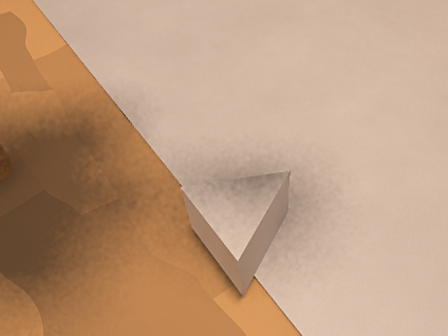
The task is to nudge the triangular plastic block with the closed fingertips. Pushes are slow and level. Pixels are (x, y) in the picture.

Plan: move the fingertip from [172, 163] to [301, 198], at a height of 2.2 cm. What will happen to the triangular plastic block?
It slides, and turns clockwise by about 25° (seen from above).
